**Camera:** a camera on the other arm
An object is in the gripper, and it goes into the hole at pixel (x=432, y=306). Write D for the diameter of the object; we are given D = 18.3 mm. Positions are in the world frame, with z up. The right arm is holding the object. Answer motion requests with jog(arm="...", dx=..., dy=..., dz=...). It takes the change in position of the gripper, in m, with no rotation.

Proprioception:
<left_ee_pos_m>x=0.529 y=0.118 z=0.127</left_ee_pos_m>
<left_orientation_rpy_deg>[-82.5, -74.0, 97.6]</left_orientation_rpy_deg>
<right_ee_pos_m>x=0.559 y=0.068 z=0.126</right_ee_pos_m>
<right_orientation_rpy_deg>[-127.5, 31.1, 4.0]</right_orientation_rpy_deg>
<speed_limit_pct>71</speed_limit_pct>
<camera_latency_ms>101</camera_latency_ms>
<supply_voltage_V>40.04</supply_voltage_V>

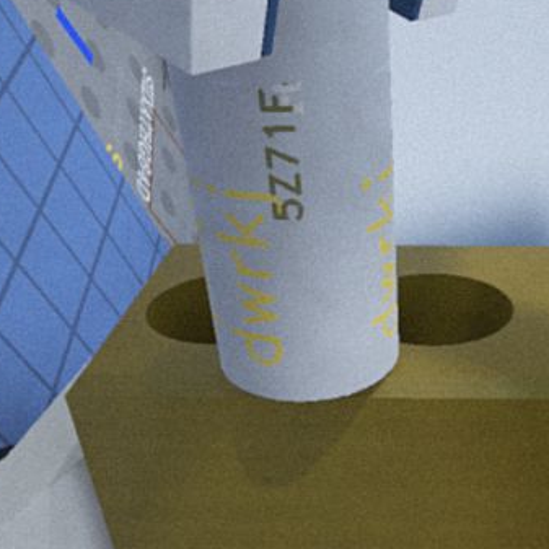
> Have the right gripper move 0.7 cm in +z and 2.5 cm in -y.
jog(arm="right", dx=0.000, dy=-0.025, dz=0.007)
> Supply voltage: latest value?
40.04 V
